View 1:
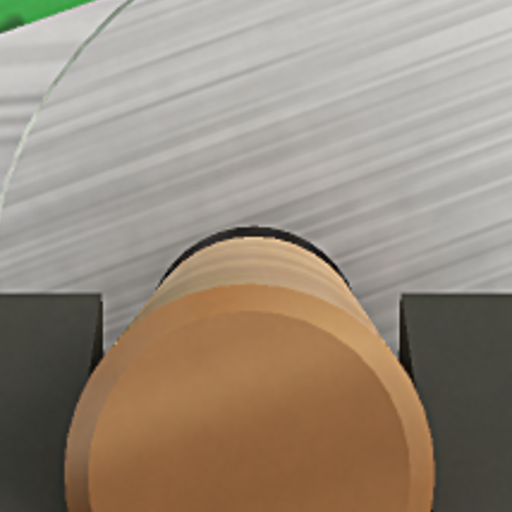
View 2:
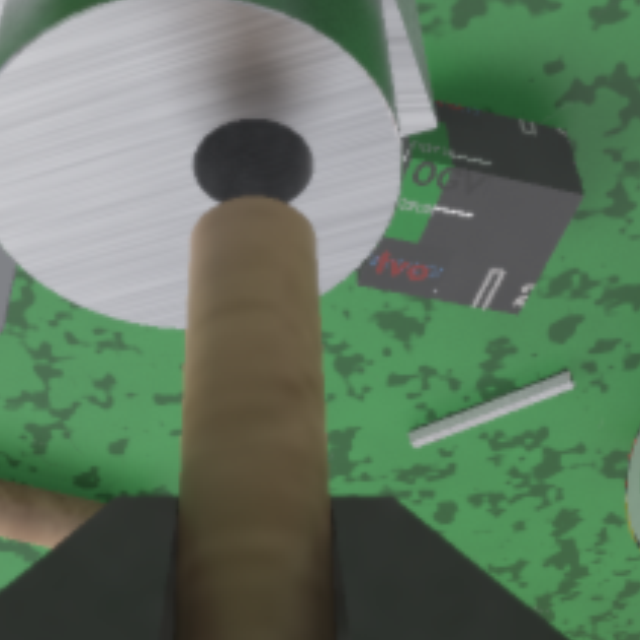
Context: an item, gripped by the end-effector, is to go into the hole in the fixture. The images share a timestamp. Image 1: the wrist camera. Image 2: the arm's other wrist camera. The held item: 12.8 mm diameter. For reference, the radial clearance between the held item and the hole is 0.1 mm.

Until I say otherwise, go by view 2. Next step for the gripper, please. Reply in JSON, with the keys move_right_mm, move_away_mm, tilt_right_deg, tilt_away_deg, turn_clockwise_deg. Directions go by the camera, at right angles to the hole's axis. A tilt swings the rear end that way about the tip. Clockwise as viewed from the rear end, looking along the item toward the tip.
{"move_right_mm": 0.0, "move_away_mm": 0.1, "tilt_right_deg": 0, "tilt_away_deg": 0, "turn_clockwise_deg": 0}

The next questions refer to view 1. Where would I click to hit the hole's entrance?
(253, 335)

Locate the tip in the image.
(253, 351)

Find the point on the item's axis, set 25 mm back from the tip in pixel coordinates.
(252, 392)

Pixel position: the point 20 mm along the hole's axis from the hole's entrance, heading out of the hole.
(254, 362)

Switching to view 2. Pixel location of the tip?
(253, 238)

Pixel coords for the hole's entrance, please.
(253, 166)

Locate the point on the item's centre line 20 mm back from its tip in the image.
(253, 391)

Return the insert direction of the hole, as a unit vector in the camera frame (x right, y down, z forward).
[0.00, -0.69, 0.72]

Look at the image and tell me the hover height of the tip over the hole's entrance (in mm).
11

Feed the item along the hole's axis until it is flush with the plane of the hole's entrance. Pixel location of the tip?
(253, 165)

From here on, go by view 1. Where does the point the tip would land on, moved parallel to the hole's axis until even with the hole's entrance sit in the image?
(253, 337)
